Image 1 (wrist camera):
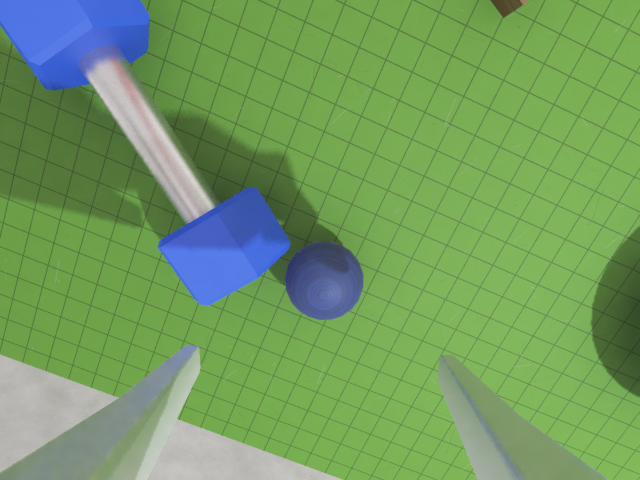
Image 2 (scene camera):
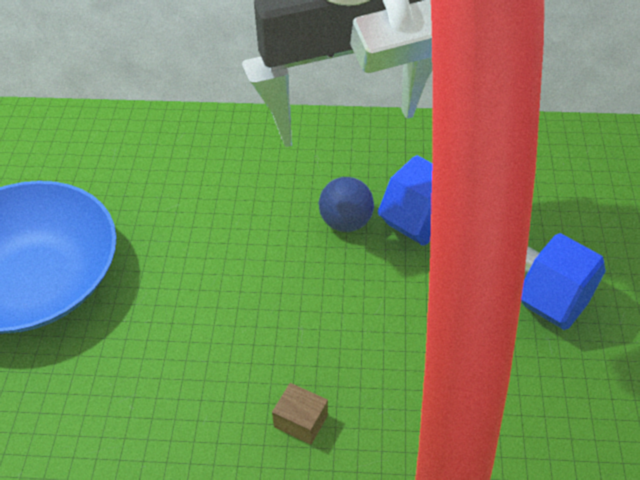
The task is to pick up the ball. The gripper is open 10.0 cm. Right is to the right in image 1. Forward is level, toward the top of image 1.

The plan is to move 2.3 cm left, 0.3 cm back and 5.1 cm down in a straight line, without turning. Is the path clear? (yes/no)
yes
